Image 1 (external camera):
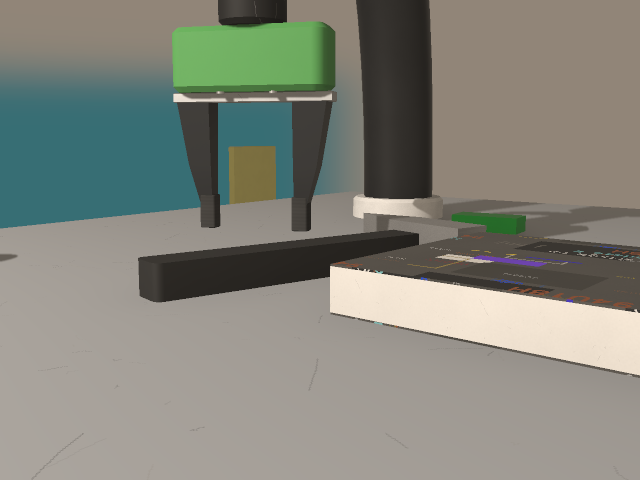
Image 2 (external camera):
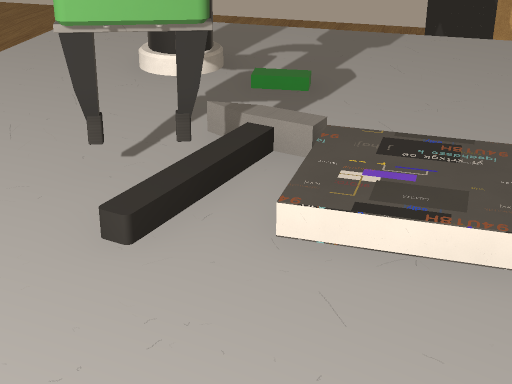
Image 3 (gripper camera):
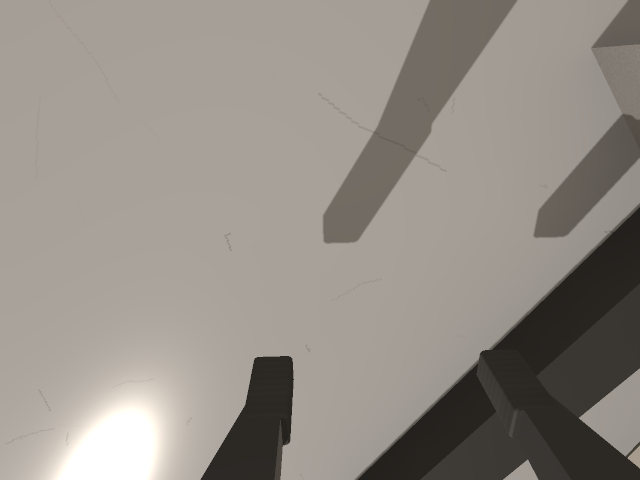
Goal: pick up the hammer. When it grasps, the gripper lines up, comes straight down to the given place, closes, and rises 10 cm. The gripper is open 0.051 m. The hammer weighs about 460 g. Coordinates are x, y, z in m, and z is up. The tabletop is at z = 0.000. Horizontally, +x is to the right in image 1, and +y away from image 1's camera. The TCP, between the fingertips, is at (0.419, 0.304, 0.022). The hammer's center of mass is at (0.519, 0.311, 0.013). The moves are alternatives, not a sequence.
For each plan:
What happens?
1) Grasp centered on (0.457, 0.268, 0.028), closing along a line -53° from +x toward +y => The fingers miss it, and close on air.
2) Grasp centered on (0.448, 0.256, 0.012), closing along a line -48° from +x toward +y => It swings in the fingers, since they grip too far from its center of mass.
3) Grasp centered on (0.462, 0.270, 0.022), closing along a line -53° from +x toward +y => The fingers miss it, and close on air.
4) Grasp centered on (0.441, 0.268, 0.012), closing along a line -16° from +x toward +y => A finger hits the hammer on the way in.
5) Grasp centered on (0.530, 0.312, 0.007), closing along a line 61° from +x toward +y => It's held firmly, and lifts cleanly.
